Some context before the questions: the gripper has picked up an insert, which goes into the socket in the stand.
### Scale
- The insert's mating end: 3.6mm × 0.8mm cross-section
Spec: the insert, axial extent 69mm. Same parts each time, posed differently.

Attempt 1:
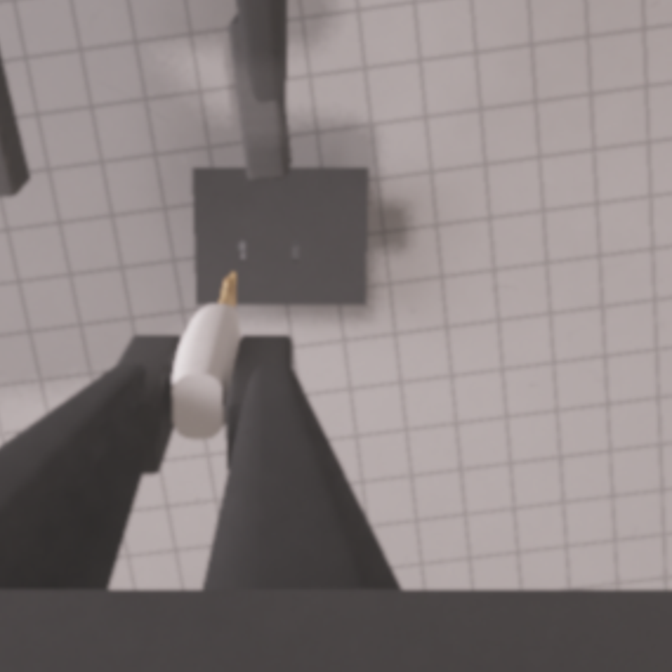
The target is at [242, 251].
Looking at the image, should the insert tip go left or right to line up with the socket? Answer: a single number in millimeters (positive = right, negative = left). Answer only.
0.0
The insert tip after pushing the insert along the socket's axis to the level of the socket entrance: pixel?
[242, 251]

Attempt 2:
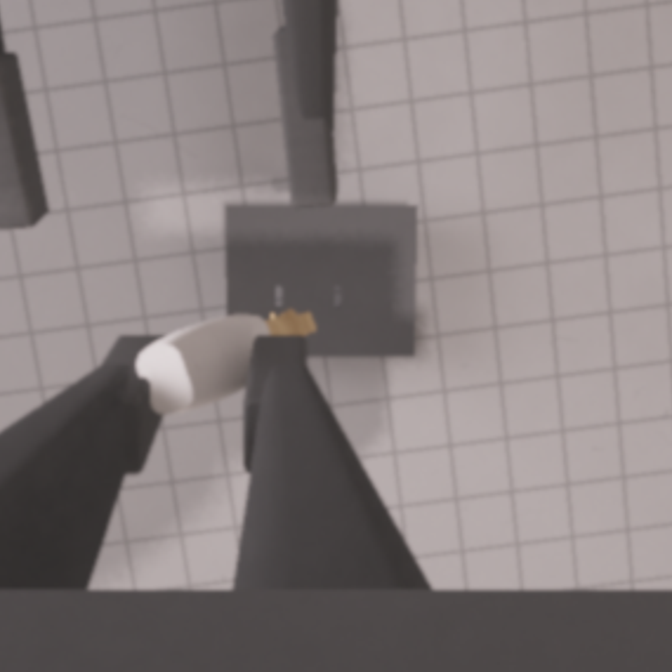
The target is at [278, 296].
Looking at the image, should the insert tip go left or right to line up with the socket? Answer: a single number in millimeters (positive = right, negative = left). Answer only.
-6.3
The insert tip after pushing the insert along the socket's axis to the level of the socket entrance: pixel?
[310, 314]

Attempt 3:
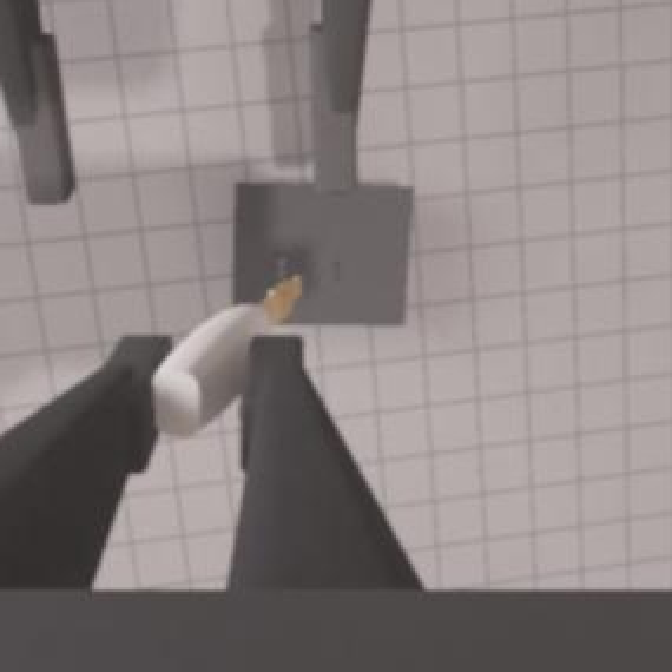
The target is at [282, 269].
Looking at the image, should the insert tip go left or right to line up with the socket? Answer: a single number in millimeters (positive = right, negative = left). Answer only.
-0.7
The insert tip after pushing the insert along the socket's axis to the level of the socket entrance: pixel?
[285, 263]

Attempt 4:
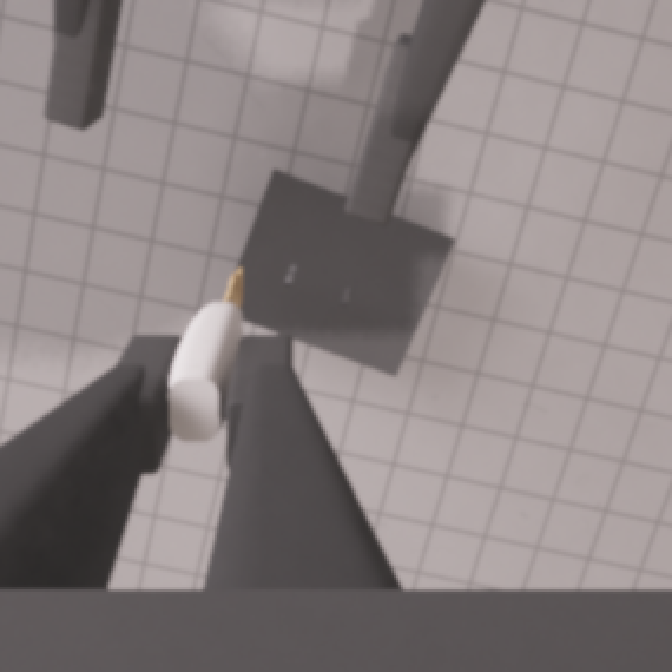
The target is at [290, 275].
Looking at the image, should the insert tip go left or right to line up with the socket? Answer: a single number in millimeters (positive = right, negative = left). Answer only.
9.2
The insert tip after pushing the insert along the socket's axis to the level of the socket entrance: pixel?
[242, 270]

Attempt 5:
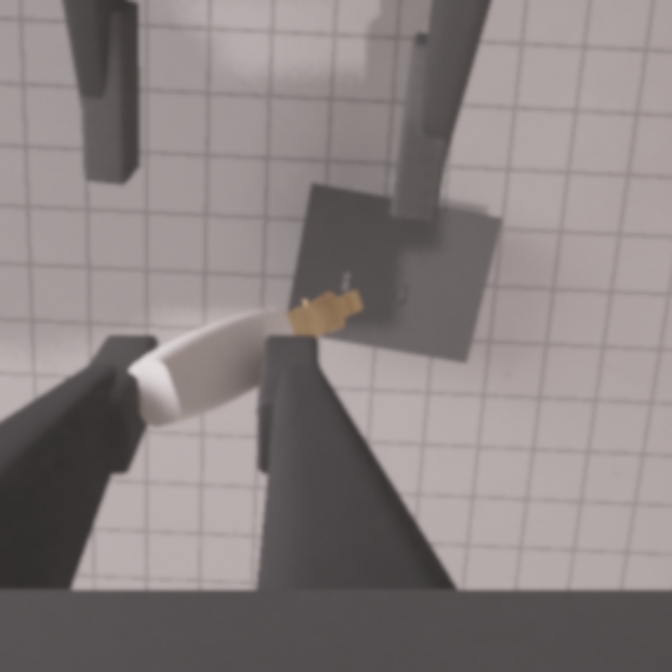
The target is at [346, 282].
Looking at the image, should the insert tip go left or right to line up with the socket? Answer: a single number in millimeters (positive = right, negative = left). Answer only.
-1.7
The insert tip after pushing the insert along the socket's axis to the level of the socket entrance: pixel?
[355, 284]
